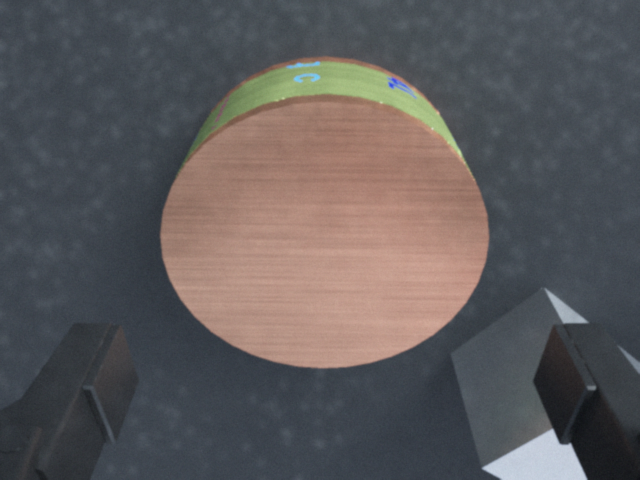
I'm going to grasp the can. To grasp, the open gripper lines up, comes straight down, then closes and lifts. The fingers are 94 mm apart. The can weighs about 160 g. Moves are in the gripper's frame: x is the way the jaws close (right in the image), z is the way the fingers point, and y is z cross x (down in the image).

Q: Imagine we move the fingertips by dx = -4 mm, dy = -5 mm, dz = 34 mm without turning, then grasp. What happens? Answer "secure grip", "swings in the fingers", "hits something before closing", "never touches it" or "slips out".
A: secure grip

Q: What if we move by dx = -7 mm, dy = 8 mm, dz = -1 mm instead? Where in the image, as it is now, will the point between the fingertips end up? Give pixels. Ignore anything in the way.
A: (305, 377)

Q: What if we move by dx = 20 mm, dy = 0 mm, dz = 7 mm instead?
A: (416, 330)
